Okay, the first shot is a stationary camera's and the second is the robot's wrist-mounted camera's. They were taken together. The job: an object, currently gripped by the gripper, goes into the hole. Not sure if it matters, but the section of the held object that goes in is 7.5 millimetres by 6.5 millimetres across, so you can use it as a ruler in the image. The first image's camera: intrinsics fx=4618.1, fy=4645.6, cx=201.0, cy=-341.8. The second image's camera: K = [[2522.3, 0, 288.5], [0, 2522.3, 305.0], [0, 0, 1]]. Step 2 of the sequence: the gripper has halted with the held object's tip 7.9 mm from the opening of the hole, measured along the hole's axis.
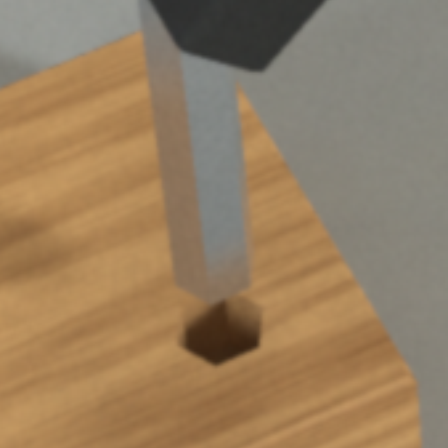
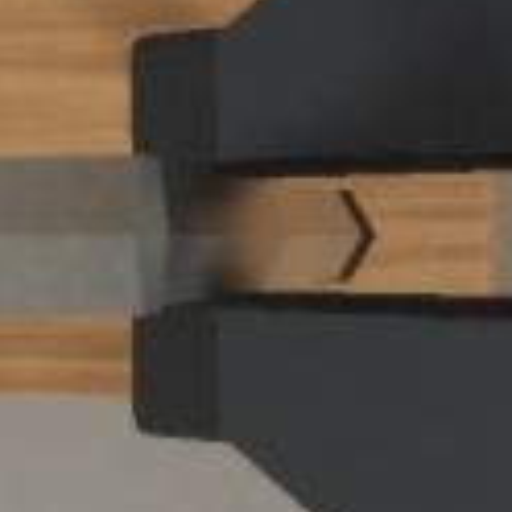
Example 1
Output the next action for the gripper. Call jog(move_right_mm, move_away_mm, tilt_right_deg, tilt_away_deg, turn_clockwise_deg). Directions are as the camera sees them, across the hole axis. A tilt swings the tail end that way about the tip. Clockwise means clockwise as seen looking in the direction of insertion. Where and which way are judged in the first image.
jog(-0.1, -0.1, 0, 0, 0)
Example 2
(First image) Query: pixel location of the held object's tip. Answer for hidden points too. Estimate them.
(215, 271)
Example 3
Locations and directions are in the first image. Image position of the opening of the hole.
(219, 326)
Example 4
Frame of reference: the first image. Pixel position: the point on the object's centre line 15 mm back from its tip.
(202, 166)
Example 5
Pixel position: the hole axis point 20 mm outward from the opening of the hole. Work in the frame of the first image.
(203, 188)
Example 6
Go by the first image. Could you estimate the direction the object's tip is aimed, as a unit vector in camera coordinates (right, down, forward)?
[0.07, 0.68, 0.73]
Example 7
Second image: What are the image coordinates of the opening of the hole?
(322, 235)
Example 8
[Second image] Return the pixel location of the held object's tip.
(312, 234)
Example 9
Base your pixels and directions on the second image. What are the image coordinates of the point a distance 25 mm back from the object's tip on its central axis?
(265, 234)
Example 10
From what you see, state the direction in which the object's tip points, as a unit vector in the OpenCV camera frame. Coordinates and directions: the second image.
[0.13, -0.03, 0.99]
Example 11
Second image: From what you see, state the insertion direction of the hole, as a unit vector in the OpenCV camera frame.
[0.13, -0.03, 0.99]
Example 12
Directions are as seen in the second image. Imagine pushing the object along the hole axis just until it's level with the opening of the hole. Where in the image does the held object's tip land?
(325, 234)
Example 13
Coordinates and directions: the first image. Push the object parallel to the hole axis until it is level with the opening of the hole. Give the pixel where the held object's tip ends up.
(221, 324)
